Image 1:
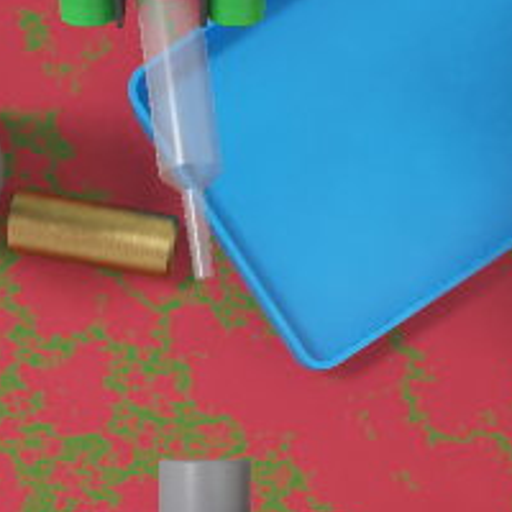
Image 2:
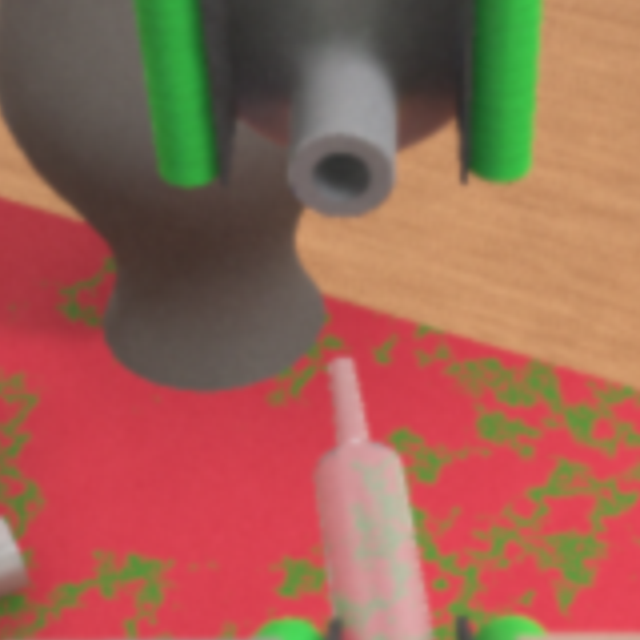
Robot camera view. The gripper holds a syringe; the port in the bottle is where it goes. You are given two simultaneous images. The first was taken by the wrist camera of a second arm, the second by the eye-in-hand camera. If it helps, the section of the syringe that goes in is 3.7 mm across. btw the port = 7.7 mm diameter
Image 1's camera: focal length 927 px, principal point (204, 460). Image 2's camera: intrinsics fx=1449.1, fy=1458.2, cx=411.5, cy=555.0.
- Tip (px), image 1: (204, 278)
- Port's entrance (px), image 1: (204, 459)
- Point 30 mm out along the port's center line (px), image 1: (204, 260)
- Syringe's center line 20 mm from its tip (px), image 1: (188, 152)
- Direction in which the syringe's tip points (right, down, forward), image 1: [0.13, 0.99, 0.01]
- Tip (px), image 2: (340, 366)
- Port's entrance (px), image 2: (341, 176)
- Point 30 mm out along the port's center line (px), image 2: (338, 340)
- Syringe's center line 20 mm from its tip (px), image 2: (361, 493)
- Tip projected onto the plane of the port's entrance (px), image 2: (343, 213)
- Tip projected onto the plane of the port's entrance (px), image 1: (204, 459)
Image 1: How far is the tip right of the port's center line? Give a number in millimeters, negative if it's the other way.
-0.1
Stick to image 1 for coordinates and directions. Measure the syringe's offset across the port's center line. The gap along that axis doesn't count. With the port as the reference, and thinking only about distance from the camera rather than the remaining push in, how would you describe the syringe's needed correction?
Closer to the camera
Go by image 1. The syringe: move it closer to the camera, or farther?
Closer
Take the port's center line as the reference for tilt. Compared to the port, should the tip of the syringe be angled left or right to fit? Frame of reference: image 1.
Left.
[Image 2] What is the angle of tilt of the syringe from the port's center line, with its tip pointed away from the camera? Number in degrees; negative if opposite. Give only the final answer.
0
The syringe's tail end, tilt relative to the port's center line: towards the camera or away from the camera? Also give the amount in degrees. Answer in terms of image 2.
0 degrees
